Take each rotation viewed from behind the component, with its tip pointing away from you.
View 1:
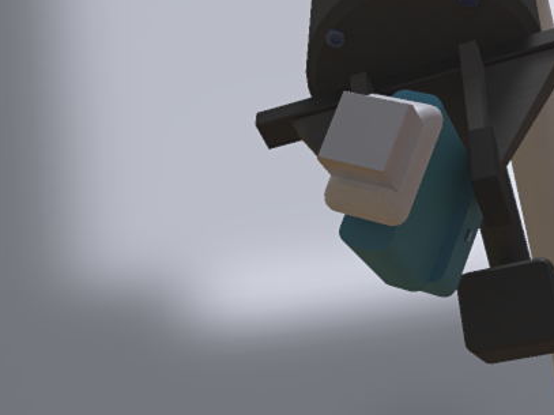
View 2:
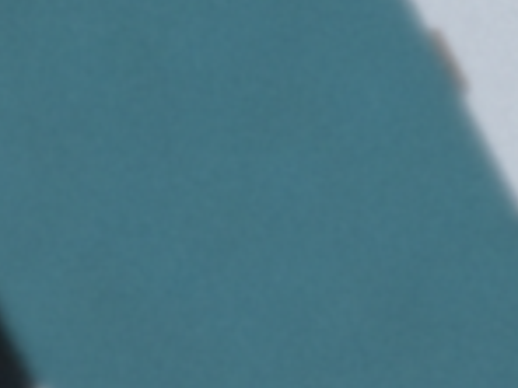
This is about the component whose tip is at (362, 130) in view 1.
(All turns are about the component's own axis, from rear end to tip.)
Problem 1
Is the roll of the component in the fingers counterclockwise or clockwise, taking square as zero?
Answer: Counterclockwise
